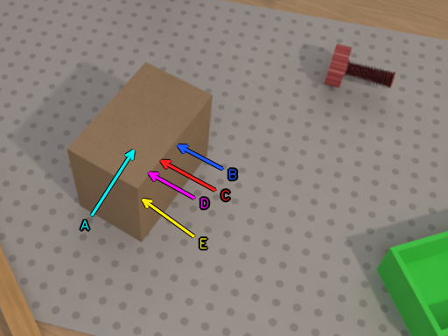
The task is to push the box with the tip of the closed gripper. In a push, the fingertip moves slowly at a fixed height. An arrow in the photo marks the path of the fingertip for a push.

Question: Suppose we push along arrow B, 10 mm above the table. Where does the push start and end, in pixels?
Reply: From (221, 168) to (179, 145)

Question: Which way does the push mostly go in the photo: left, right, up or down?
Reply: left

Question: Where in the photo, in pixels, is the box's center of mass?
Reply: (143, 152)

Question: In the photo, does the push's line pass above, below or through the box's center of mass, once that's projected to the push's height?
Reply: Above it

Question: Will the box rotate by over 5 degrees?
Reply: Yes.
